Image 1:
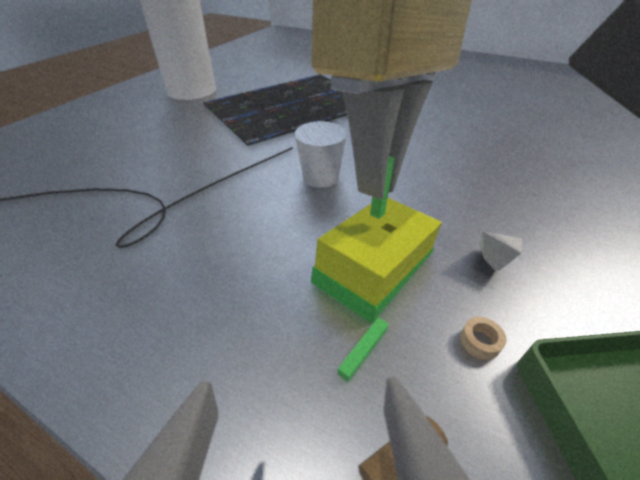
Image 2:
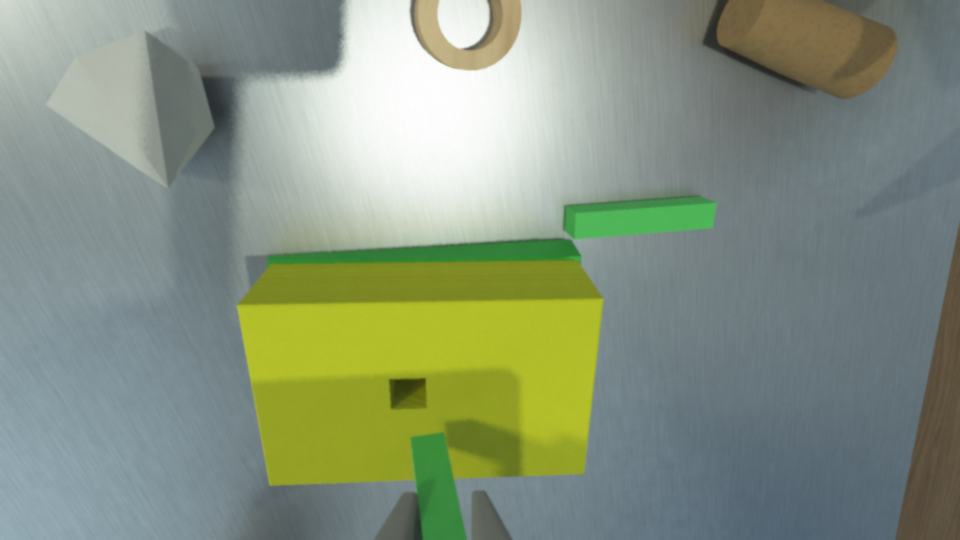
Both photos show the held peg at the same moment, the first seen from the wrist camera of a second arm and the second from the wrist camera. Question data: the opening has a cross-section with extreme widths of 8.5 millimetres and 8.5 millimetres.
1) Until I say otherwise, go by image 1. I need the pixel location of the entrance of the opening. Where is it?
[388, 227]
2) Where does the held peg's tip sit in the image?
[377, 214]
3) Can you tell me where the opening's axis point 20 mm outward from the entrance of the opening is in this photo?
[395, 203]
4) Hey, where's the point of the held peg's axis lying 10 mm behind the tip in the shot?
[379, 202]
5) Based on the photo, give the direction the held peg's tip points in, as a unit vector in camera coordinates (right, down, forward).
[0.01, 0.72, 0.70]
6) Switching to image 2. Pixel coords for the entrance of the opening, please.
[408, 394]
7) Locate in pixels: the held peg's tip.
[428, 447]
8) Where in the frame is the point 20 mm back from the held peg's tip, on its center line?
[439, 518]
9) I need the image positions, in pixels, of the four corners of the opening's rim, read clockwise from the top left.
[388, 379], [425, 378], [426, 408], [390, 409]
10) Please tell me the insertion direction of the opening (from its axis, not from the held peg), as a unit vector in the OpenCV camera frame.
[-0.06, -0.38, 0.92]
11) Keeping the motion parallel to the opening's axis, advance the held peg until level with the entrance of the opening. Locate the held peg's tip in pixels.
[429, 421]
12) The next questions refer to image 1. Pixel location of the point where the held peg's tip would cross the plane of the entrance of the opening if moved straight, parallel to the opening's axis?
[375, 225]
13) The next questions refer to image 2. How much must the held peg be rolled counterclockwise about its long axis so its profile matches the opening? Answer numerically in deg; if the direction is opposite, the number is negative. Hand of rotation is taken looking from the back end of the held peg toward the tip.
-2
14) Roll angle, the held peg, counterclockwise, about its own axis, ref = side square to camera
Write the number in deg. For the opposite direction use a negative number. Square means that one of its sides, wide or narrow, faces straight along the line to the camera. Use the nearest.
-4
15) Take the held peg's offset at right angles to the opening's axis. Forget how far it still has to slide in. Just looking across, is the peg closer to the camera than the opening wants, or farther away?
farther away
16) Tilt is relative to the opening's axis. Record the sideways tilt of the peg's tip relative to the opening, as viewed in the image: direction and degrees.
Left, 8°
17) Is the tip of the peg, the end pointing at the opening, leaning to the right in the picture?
No
